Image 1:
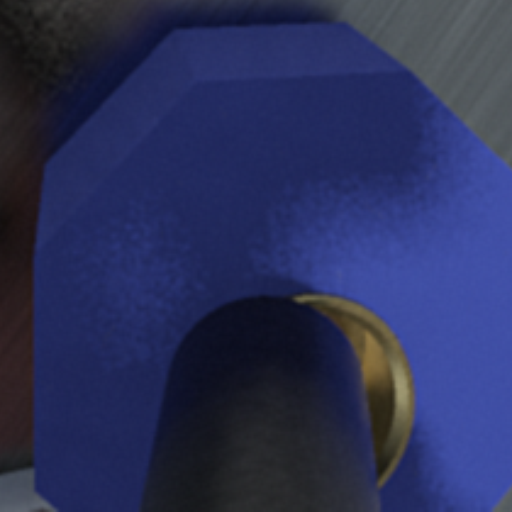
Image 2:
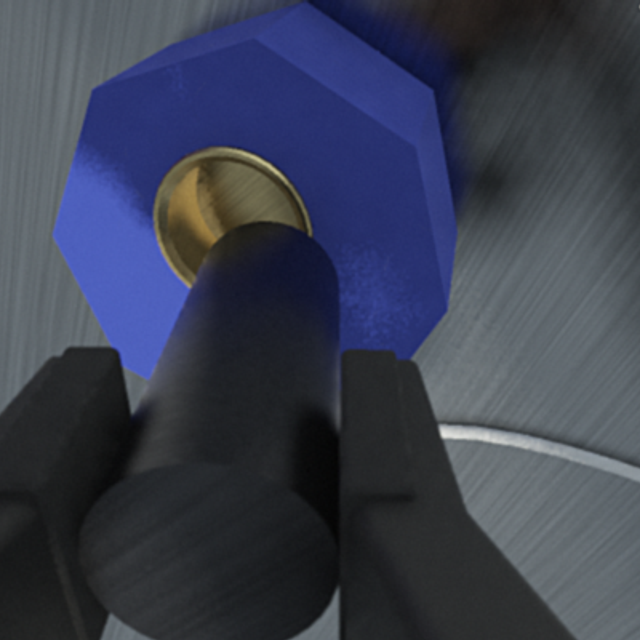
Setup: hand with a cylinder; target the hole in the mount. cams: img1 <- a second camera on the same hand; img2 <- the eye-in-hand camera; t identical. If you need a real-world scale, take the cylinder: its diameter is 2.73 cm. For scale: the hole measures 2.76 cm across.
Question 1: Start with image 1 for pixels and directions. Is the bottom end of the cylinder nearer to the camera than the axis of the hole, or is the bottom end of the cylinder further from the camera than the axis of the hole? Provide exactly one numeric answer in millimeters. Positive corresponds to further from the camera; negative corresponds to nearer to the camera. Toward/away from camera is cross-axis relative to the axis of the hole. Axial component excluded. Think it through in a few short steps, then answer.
Image 1: tip at (265, 396), hole at (308, 412)
Image 2: tip at (269, 292), hole at (231, 235)
Let g be the gap along the axis, d the offset away from image 1's camera, and s the offset to the right in image 1
s ≈ -4.9 mm
In image 1 it looks -4.1 mm out along the axis: 0.5 g + 0.86 d + 0.02 s = -4.1
In image 2 it looks 3.9 mm out along the axis: 0.48 g - 0.25 d + 0.84 s = 3.9
Solving: g = 11.0 mm, d = -11.0 mm
Answer: -11.0
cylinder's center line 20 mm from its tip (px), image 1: (261, 494)
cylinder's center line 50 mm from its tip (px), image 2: (240, 431)
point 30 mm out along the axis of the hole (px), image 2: (180, 305)
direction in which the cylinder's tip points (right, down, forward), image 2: [0.00, -0.59, 0.81]
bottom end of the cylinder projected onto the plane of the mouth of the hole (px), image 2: (282, 268)
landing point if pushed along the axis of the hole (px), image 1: (253, 356)
